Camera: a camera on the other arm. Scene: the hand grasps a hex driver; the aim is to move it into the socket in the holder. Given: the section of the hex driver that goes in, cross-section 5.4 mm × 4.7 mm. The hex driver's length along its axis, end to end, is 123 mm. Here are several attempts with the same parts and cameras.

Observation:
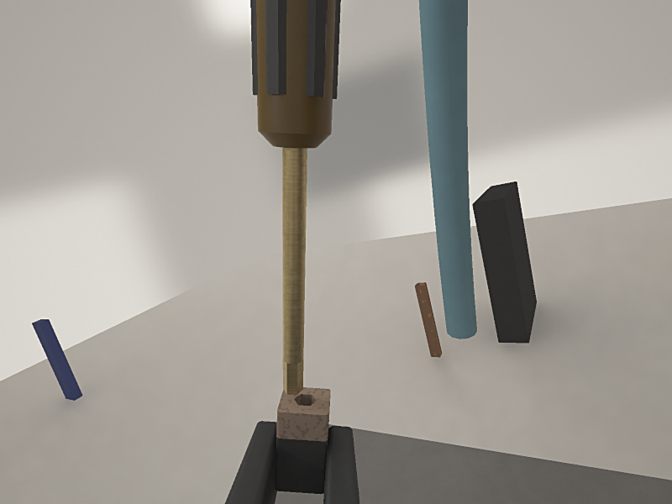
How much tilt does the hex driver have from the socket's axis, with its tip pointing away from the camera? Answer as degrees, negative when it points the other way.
+8
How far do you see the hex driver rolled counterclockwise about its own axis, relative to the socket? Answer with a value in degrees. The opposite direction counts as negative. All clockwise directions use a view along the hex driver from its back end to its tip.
+1
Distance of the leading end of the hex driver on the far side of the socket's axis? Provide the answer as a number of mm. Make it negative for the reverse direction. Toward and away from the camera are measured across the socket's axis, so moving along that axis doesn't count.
+0.5
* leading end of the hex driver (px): [293, 389]

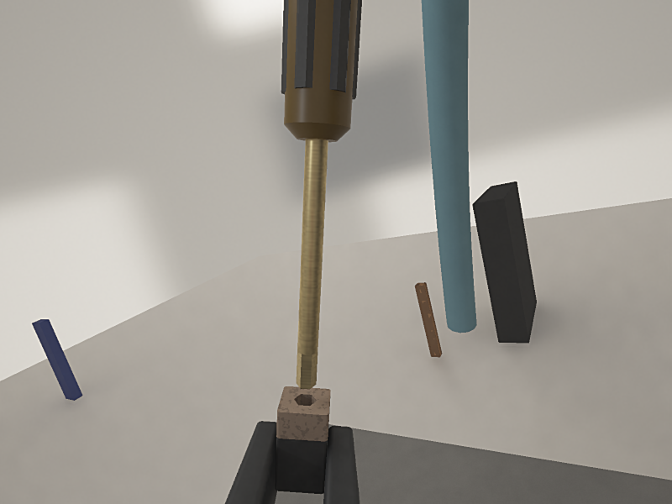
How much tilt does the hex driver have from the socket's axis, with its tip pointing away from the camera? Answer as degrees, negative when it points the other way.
0
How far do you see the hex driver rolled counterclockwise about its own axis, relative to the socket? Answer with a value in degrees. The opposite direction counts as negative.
0
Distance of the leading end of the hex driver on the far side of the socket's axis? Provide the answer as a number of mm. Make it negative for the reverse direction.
+0.1
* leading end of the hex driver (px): [306, 384]

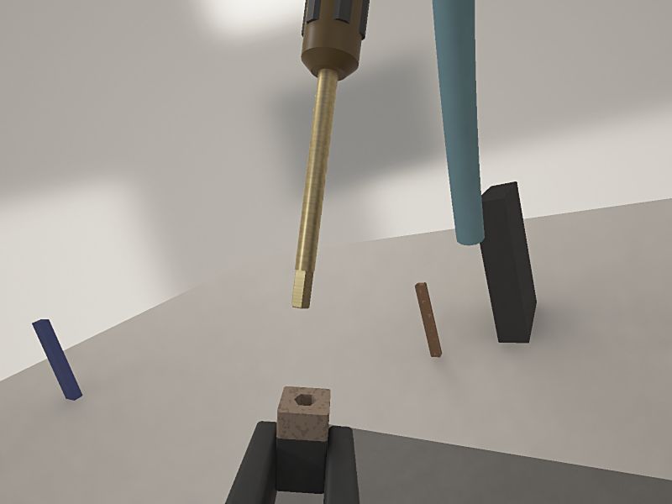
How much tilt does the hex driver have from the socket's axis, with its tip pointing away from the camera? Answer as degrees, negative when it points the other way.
-11
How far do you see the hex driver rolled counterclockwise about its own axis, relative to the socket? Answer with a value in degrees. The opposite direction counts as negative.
-20
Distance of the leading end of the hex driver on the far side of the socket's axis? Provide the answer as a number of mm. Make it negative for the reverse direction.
+4.8
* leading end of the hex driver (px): [300, 307]
